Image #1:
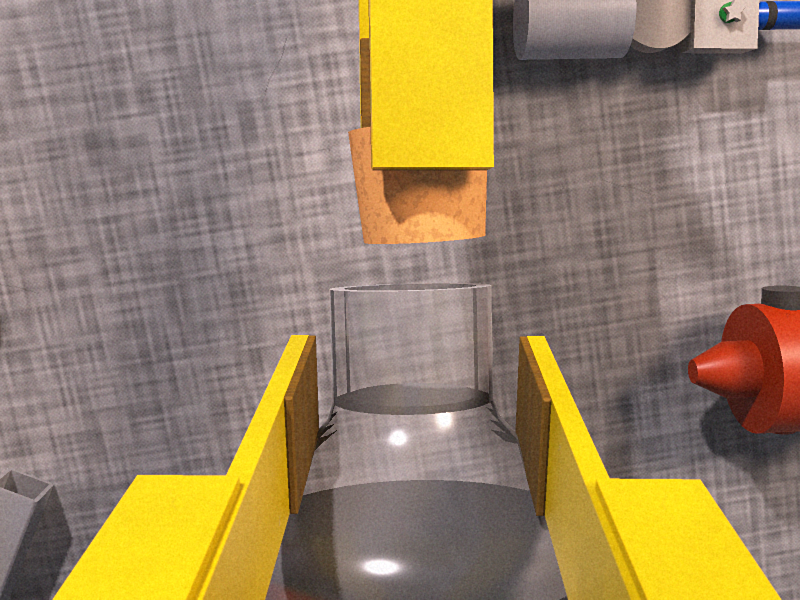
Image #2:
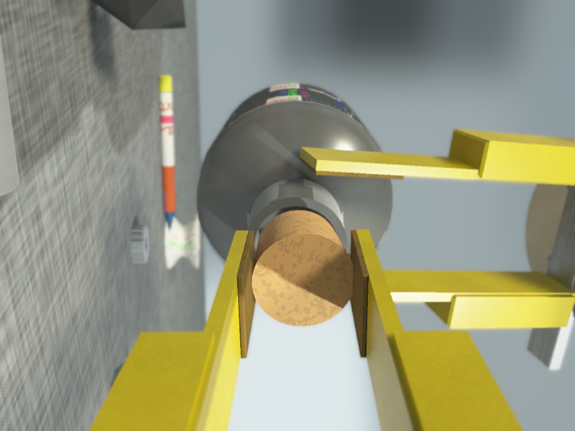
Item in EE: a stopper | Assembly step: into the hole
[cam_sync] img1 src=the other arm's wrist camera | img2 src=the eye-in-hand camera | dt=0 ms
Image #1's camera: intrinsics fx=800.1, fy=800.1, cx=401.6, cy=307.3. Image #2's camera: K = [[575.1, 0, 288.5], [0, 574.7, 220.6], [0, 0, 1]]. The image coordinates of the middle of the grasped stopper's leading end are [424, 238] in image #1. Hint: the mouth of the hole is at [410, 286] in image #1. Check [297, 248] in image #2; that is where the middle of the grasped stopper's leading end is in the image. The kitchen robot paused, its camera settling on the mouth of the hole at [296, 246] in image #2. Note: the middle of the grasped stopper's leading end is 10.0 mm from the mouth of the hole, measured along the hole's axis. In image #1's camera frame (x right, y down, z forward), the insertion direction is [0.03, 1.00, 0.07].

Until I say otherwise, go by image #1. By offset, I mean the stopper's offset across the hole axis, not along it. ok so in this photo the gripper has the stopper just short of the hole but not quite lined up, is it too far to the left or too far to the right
too far to the right

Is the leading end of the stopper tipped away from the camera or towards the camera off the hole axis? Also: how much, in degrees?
Away, 3.9°

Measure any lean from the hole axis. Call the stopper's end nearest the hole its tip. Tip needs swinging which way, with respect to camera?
Toward the camera.

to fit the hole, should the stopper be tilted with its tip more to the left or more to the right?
left

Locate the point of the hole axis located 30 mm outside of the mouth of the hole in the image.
[406, 142]

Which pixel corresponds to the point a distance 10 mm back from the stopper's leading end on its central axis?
[421, 190]

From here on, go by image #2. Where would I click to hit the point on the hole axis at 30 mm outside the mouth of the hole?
[297, 285]

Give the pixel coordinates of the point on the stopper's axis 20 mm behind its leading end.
[303, 277]

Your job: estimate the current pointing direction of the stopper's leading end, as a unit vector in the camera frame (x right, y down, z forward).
[-0.07, -0.36, 0.93]

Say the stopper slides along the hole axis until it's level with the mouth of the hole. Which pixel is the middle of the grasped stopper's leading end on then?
[297, 237]

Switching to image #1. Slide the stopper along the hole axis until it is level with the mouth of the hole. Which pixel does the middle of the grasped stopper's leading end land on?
[425, 286]
